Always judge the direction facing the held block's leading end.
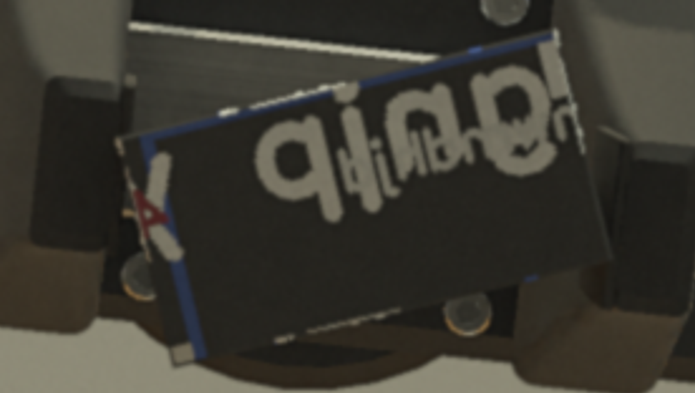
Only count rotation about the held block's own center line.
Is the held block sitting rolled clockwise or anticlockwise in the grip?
Anticlockwise
